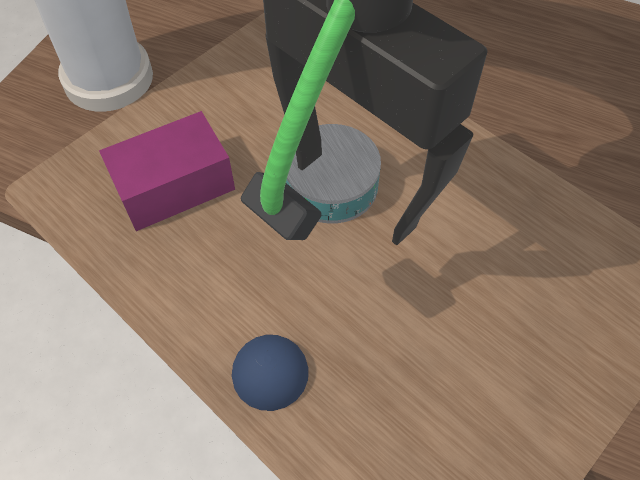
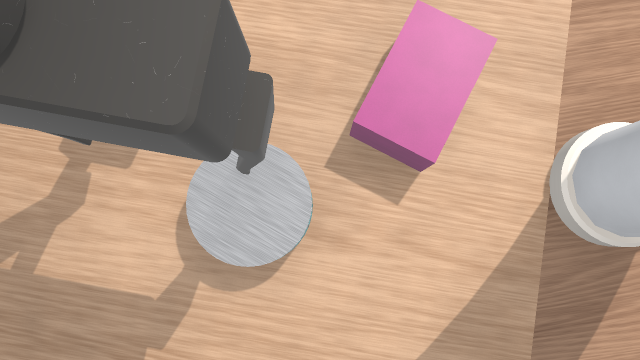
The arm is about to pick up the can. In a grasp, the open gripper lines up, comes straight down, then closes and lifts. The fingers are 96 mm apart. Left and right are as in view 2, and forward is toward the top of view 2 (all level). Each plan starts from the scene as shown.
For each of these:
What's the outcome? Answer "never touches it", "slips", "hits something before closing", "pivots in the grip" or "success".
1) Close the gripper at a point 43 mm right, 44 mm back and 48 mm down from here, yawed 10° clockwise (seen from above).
success
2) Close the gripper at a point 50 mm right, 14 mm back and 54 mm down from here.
success
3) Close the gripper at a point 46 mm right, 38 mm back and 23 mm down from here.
never touches it
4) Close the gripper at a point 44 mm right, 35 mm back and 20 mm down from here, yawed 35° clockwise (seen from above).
never touches it
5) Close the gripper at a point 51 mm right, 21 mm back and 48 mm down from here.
success
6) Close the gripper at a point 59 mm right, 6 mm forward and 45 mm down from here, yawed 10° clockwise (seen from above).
slips
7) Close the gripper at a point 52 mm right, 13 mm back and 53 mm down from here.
success
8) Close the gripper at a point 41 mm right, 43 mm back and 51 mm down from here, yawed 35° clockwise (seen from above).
success
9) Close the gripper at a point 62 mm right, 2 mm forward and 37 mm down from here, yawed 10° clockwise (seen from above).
slips
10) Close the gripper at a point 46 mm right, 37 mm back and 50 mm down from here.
success
